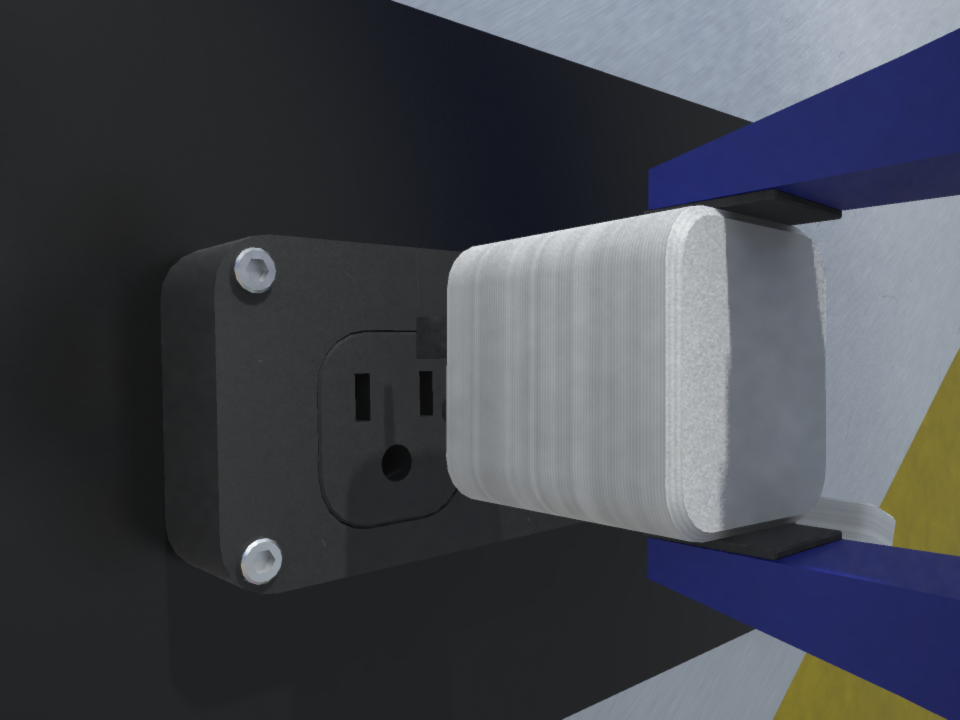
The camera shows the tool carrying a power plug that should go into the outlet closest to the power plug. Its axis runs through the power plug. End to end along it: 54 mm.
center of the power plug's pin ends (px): x=451, y=372
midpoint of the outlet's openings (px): x=396, y=426
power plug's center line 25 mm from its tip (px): x=566, y=372
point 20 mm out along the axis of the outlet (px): x=478, y=434
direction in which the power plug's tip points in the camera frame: [-0.64, 0.01, 0.77]
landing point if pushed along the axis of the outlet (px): x=414, y=372
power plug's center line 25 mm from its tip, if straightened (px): x=571, y=373
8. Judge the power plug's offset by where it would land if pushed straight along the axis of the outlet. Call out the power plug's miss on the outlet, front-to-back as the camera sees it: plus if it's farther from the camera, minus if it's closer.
+3 mm
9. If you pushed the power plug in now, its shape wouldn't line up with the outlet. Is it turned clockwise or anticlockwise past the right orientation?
It's turned clockwise past it.
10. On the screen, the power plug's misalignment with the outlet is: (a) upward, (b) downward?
(a) upward
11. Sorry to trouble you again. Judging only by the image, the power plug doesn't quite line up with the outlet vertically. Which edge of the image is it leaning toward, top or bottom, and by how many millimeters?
Top, 9 mm
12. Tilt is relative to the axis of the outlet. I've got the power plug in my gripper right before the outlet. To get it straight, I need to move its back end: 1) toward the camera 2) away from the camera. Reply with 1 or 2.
2
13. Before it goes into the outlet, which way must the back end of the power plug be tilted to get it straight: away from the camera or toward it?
The back end must be tilted 2° away from the camera.
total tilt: 2 degrees
